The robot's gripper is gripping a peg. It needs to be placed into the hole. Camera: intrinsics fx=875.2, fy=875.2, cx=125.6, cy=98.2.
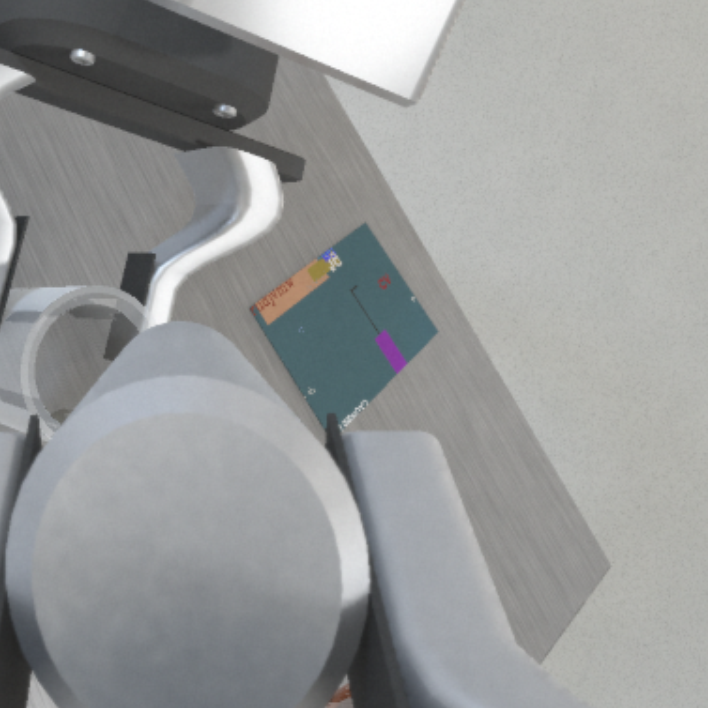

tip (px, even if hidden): (181, 396)
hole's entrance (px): (97, 367)
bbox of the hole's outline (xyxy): [39, 304, 152, 434]
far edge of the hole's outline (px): (151, 377)
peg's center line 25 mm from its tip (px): (181, 422)
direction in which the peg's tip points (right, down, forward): [0.06, 0.20, 0.98]
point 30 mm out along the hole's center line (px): (176, 380)
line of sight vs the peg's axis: 7°
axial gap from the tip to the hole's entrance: 31.8 mm
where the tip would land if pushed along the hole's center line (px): (96, 380)

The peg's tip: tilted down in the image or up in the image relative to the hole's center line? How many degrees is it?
6° up

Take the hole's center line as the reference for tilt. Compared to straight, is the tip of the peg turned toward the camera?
No

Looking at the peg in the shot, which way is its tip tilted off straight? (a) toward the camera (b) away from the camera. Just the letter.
b
